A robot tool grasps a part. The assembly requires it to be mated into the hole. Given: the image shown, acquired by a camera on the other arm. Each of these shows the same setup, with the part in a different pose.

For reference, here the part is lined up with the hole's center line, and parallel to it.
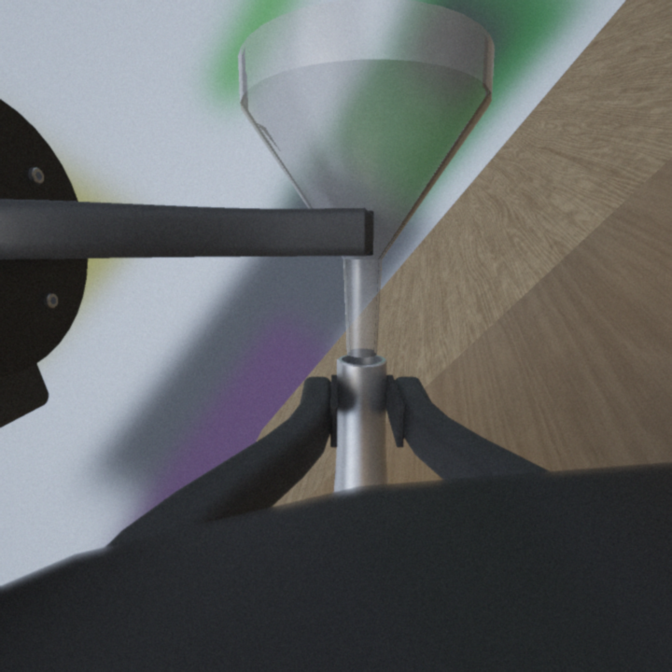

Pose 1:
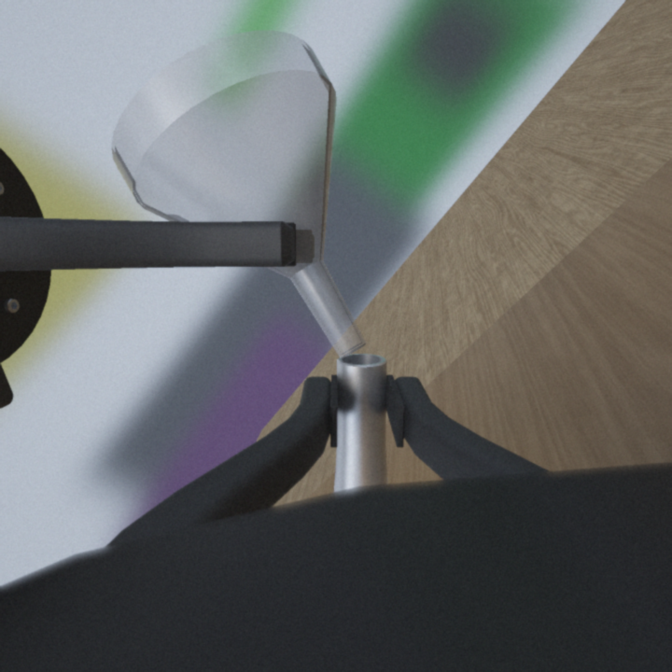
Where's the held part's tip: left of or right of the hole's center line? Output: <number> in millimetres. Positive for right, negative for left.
-2.4
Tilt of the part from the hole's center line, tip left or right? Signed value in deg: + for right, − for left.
30
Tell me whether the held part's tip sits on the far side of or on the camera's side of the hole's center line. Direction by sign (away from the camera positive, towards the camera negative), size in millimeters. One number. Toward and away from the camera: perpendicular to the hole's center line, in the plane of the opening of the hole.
0.2

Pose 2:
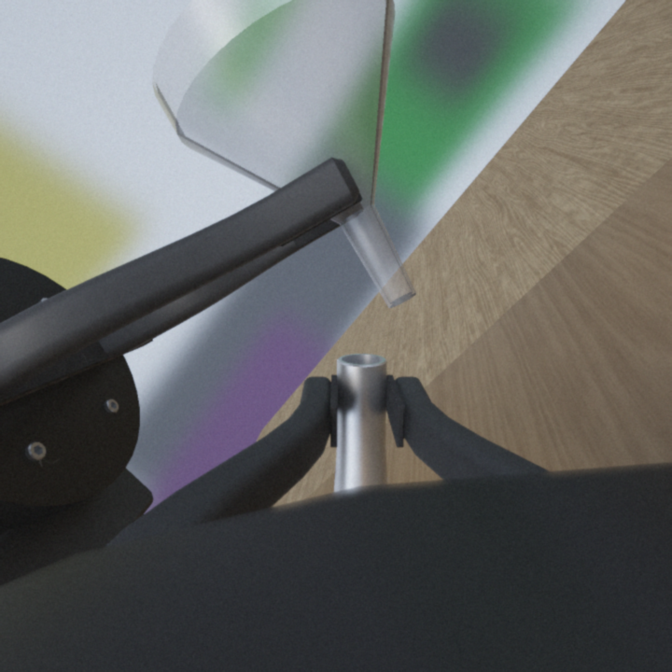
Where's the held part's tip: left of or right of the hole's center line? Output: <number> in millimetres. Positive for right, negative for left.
10.8
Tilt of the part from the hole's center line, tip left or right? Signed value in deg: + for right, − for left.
29

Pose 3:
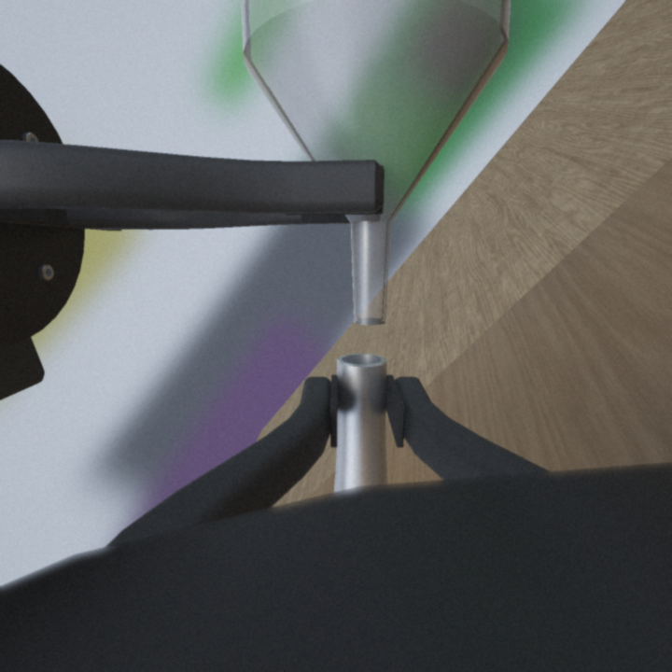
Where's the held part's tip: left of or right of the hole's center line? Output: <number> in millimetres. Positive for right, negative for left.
2.0
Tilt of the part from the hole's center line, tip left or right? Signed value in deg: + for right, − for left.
0
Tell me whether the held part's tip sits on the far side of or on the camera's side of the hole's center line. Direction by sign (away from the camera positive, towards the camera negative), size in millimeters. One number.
-3.3

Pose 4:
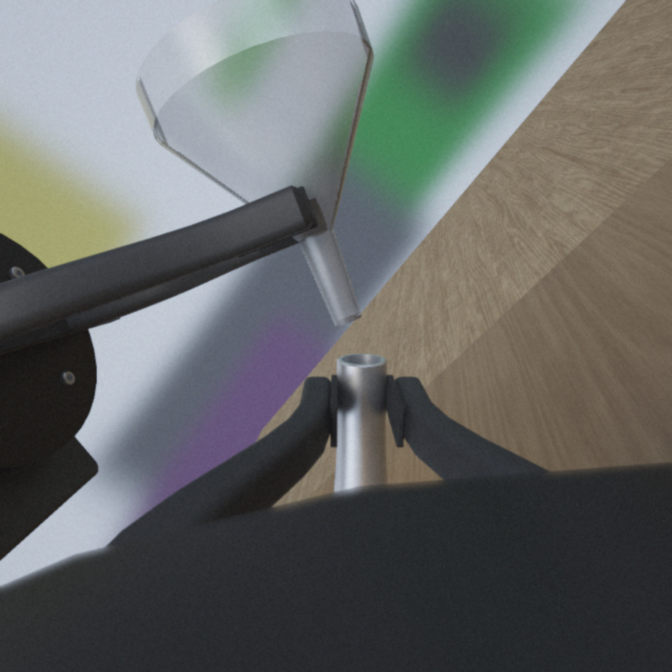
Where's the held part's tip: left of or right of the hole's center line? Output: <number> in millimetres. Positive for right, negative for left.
-3.9
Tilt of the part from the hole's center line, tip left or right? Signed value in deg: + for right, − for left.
21
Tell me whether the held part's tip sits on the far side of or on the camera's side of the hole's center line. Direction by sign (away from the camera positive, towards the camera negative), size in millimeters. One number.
6.4

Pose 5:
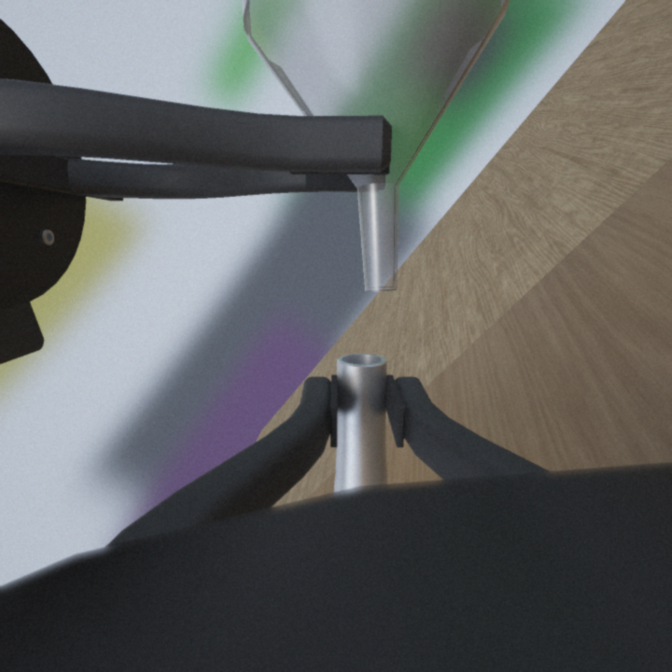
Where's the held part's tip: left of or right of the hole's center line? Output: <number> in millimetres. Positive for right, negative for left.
4.9
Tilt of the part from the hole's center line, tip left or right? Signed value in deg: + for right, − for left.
3
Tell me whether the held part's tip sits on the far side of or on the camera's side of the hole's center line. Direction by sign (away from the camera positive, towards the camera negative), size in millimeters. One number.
-4.3
